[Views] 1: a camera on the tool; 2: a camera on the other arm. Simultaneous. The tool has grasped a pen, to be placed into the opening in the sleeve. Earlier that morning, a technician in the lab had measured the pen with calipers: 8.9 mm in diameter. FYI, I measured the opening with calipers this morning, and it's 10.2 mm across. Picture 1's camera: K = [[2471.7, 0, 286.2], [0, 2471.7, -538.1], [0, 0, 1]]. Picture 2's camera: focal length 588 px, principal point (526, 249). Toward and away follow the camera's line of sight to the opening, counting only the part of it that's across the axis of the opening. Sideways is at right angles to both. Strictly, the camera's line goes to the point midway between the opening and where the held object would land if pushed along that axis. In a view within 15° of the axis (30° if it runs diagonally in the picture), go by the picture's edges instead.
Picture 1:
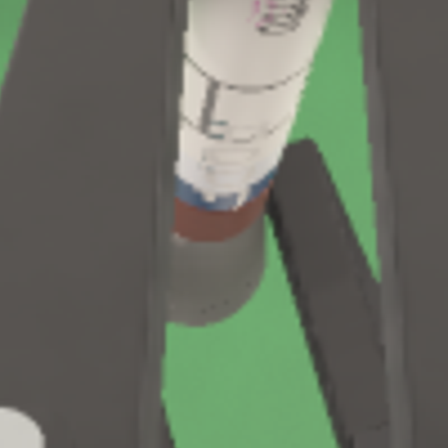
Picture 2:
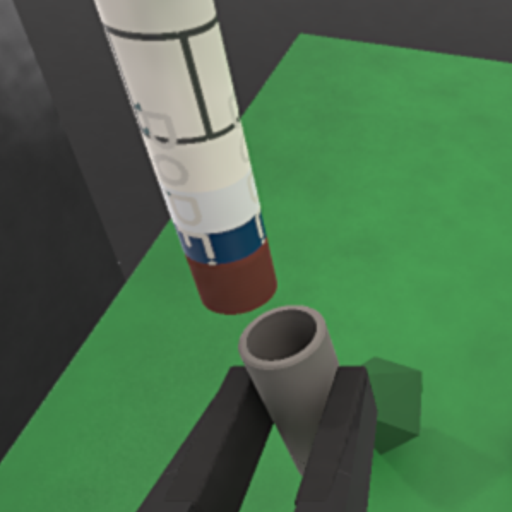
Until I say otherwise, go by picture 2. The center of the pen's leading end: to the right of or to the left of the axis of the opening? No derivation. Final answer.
left
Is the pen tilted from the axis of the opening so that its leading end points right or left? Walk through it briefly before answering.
Leading end at (241, 294)
30 mm back along its center line: (176, 69)
If it were straight, that would be at (139, 69)
The difference has a component of 34.3 px right
At about 11.88 px/mm, that's 34.3 / 11.88 = 2.9 mm
Its tail end leans asin(2.9 / 30) = 6° that way, so its leading end points left
Answer: left
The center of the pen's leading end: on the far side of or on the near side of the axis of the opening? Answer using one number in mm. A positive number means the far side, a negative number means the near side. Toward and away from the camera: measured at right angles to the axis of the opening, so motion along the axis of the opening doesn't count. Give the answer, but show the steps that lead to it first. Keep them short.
Picture 2: leading end at (241, 294), opening at (282, 334)
Picture 1: leading end at (205, 183), opening at (183, 158)
Let g be the gap along the axis, d the offset away from picture 2's camera, and s the offset to the right in picture 2
s ≈ -2.7 mm
In picture 2 it looks 6.6 mm out along the axis: 0.71 g + 0.7 d + 0.01 s = 6.6
In picture 1 it looks 1.3 mm across the axis (right is positive): -0.67 d + 0.75 s = 1.3
Solving: g = 14.2 mm, d = -5.0 mm
Answer: -5.0
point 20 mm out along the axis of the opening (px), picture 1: (174, 87)
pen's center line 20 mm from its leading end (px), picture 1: (228, 95)
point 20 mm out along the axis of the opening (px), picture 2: (239, 231)
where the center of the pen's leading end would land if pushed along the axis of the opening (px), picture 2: (273, 364)
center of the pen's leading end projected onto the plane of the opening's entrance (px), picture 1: (210, 228)
